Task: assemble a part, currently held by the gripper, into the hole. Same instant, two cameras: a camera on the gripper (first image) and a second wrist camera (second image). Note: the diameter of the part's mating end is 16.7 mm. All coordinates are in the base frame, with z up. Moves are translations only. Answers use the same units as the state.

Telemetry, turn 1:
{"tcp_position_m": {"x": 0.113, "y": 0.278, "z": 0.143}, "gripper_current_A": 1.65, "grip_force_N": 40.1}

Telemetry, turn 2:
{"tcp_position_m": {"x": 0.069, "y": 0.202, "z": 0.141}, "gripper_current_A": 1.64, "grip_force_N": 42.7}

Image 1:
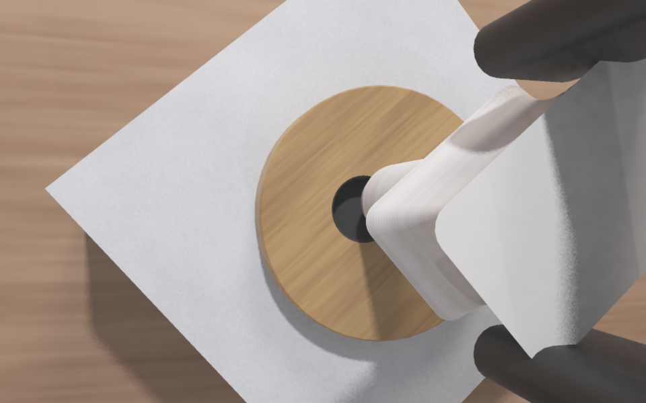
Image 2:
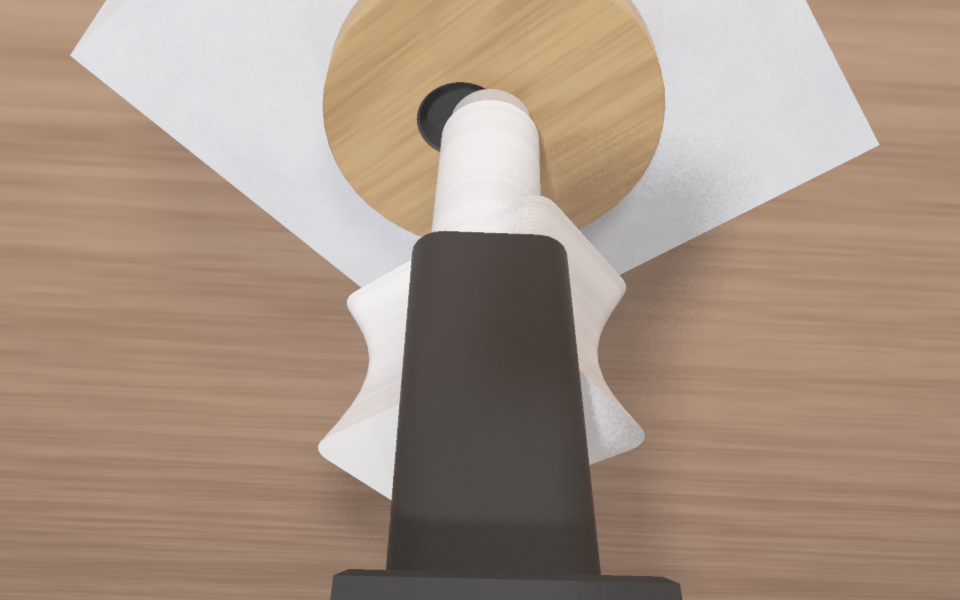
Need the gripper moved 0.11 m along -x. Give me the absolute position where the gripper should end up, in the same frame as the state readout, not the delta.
{"x": -0.041, "y": 0.202, "z": 0.141}
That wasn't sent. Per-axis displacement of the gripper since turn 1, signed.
{"x": -0.044, "y": -0.076, "z": -0.002}
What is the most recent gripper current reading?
1.64 A
